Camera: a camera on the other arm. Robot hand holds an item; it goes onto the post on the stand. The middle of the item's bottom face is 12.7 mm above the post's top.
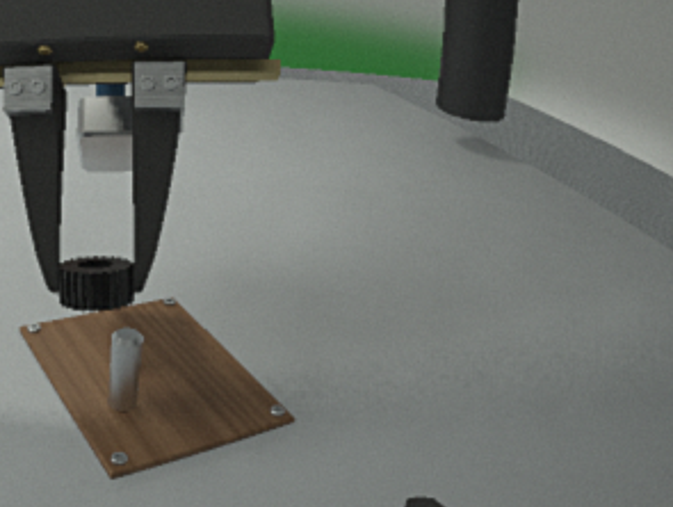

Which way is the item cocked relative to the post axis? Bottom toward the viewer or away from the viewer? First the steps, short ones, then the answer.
If it were straight, the item would be seen about 59° from end-on
It's seen about 74° from end-on
Its top leans 74 - 59 = 15° away from the viewer, so its bottom points toward the viewer
Answer: Toward
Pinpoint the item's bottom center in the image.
(96, 300)
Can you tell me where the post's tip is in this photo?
(127, 334)
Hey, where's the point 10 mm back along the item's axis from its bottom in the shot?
(95, 273)
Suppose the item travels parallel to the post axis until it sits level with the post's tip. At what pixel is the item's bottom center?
(95, 331)
